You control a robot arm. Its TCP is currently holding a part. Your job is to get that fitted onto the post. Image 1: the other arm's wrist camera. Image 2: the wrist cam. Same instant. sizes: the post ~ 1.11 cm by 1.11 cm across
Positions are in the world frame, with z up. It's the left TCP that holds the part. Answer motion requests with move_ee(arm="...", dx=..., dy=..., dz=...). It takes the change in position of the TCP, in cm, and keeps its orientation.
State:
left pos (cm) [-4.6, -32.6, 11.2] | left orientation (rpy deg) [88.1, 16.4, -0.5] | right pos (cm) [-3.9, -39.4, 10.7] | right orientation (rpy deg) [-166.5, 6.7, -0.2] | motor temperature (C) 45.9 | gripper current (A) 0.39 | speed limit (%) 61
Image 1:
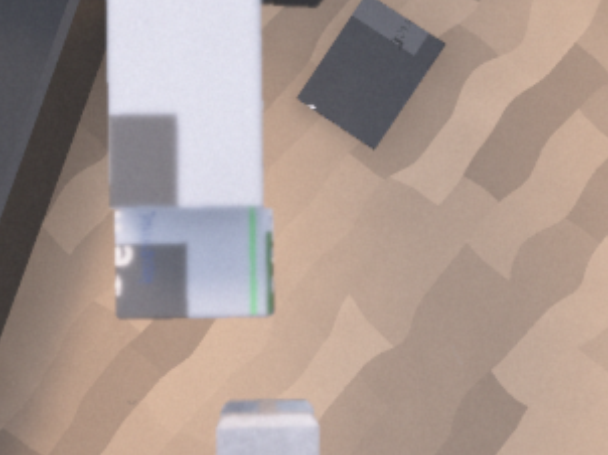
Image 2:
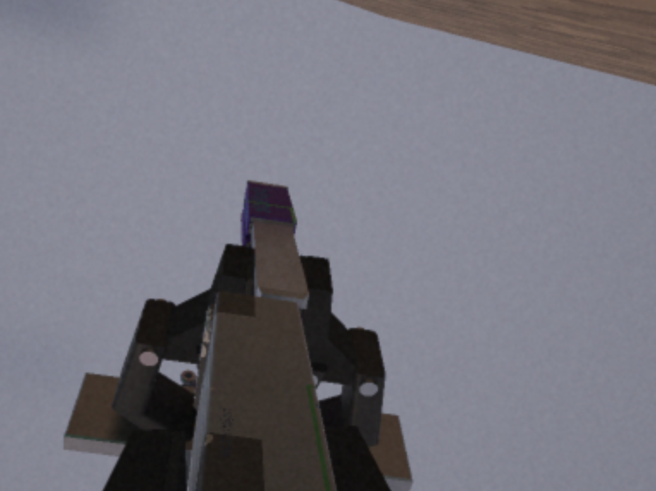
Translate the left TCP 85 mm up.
move_ee(arm="left", dx=0.0, dy=0.0, dz=8.5)
